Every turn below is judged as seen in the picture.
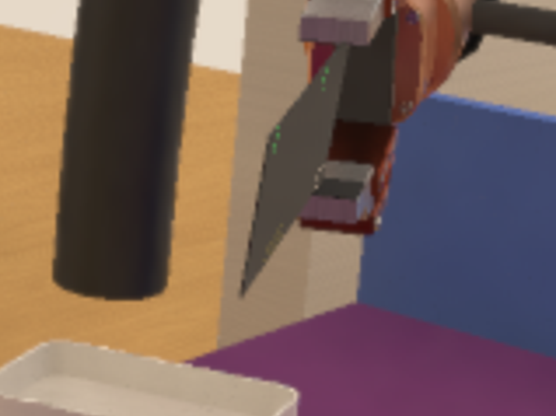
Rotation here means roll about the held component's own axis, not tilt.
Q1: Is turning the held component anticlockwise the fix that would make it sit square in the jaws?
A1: yes
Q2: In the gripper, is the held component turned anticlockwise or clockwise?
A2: clockwise
